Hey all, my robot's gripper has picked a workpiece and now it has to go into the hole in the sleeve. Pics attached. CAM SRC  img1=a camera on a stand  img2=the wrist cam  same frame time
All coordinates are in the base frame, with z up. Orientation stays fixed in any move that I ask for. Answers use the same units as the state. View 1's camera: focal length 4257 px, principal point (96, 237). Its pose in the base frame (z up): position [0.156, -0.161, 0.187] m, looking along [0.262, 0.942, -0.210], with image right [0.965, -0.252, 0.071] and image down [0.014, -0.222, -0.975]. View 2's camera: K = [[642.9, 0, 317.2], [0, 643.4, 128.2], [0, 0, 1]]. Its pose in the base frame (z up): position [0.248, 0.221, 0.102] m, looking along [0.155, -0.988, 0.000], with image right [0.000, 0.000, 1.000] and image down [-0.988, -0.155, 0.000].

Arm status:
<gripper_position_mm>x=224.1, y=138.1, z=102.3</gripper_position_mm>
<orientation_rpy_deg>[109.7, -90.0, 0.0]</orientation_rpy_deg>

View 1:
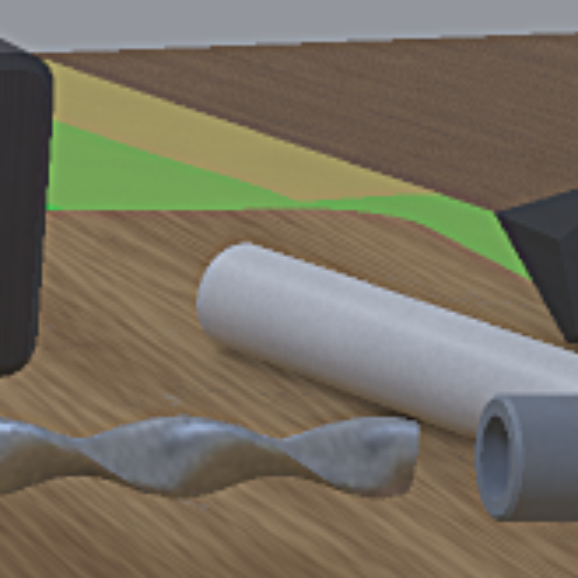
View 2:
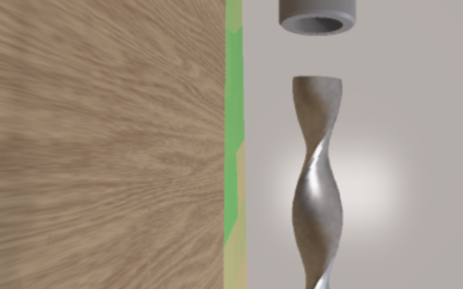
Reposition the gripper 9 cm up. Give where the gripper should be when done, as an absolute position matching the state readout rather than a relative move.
x=224.1, y=138.1, z=192.3
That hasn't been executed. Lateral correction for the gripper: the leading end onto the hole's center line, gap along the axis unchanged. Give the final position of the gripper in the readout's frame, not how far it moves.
x=224.1, y=138.1, z=102.3
